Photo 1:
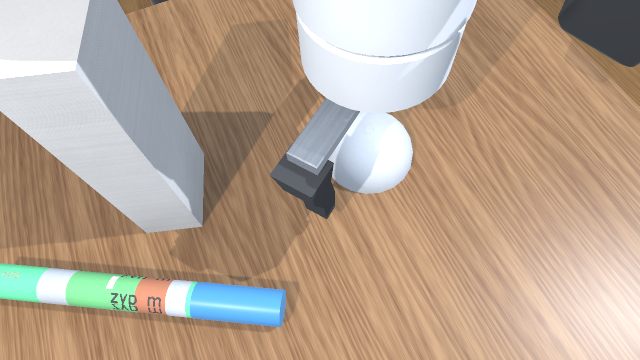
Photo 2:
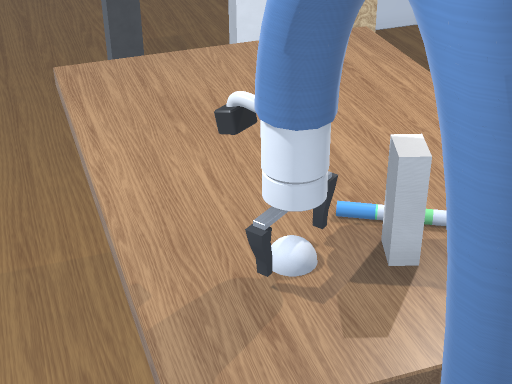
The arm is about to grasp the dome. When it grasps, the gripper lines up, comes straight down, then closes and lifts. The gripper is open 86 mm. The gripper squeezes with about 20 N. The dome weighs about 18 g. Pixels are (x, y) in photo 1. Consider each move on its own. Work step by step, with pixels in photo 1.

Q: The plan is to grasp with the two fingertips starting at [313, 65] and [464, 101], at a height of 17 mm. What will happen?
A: Way in: clear.
Between the pads: nothing. They close 14 mm to the side of it.
Answer: The fingers miss it, and close on air.

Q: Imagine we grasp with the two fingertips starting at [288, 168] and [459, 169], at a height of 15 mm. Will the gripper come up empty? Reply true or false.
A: Way in: clear.
The fingers overlap it by 6 mm from their tips.
They meet a corner or a slope.
That's too steep for friction to hold.
Answer: true
